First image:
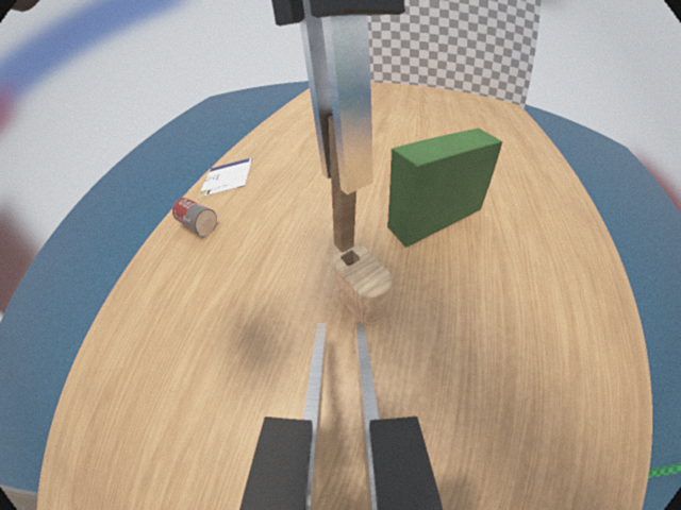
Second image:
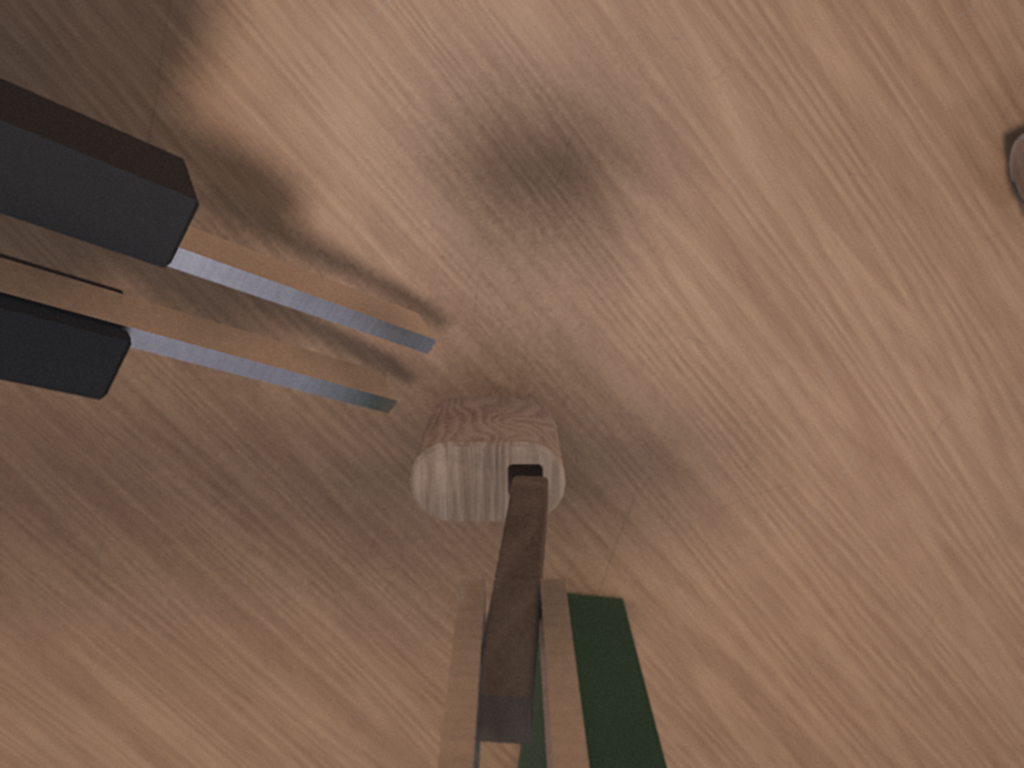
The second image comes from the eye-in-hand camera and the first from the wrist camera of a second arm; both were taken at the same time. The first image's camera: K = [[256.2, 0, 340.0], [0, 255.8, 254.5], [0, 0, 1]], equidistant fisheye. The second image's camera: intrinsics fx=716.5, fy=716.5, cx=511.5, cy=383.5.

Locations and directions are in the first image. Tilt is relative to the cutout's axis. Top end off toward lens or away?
toward
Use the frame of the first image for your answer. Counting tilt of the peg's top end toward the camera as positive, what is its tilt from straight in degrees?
3°
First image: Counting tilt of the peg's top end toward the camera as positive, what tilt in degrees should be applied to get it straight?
-3°
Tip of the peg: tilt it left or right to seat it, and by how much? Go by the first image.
Right by 4°
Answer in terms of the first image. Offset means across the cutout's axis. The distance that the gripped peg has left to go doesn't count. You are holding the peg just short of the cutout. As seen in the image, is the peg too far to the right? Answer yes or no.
No
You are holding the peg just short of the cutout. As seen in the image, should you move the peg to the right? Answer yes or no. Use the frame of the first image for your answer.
Yes
